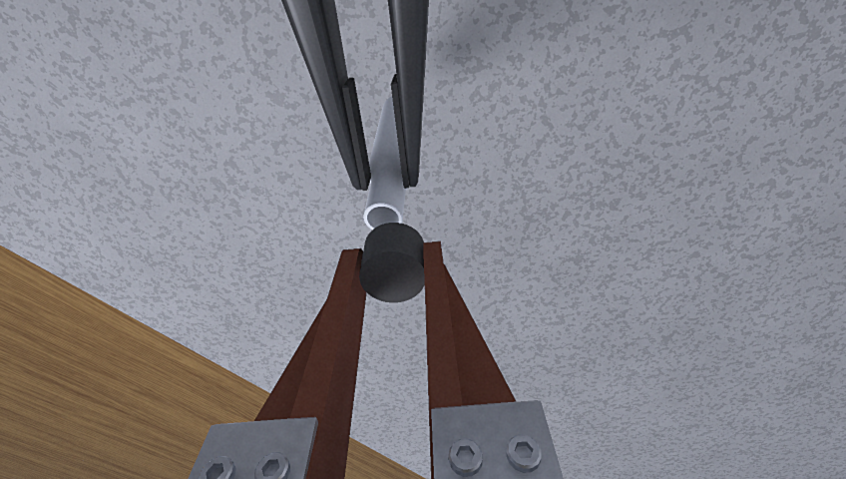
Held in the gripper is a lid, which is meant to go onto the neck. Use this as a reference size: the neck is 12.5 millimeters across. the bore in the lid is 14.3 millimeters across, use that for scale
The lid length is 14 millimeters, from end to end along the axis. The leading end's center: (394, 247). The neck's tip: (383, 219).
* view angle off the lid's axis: 36 degrees
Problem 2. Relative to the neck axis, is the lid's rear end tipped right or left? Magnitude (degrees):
2 degrees right
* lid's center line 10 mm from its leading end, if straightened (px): (391, 272)
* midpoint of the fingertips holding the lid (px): (395, 255)
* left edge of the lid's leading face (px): (364, 243)
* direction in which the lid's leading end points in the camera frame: [-0.02, -0.57, 0.82]
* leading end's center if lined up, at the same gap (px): (377, 251)
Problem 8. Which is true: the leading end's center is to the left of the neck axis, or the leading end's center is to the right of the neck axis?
right
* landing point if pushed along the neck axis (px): (398, 214)
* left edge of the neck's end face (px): (363, 216)
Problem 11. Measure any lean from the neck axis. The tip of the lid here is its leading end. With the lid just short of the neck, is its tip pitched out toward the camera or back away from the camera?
Back away from the camera
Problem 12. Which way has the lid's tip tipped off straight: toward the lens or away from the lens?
Away from the lens, by 8°.
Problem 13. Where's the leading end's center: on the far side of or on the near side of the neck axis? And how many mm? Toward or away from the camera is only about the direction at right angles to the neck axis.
2.9 mm to the near side
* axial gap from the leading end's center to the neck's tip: 15.1 mm
